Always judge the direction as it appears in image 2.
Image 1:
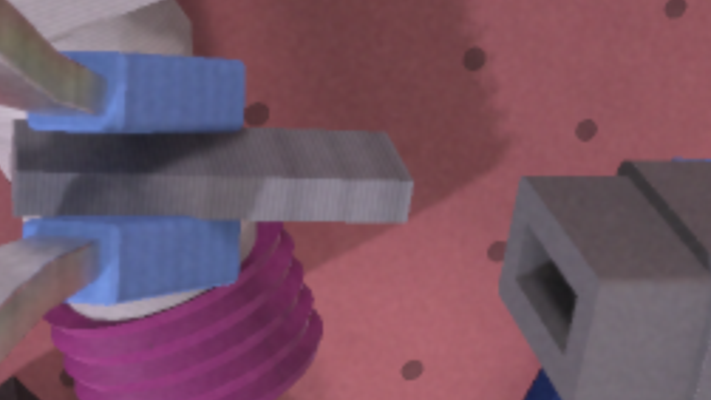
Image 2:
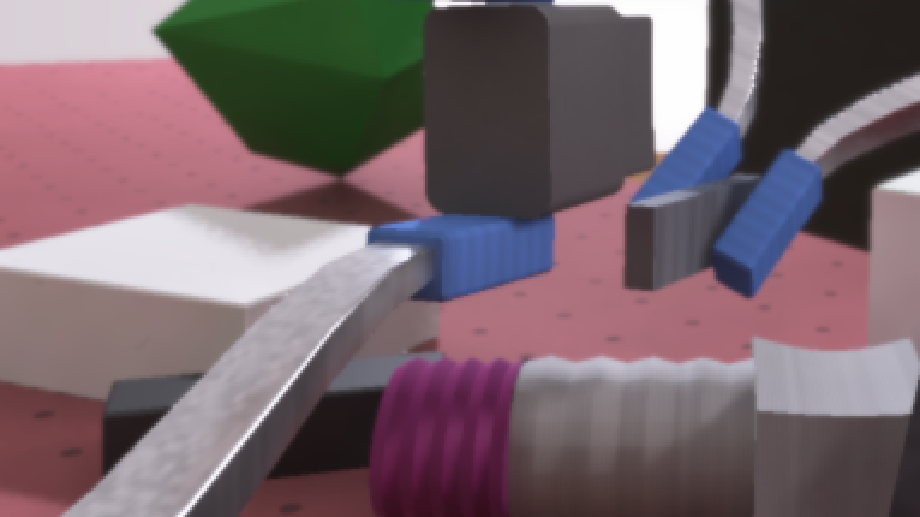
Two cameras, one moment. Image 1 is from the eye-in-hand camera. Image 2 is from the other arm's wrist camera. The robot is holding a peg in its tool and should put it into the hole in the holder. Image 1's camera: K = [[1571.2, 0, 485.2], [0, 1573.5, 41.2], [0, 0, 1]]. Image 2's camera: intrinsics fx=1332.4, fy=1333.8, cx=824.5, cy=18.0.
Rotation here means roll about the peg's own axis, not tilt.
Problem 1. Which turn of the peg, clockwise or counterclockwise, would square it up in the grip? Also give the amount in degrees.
clockwise, 23.1°
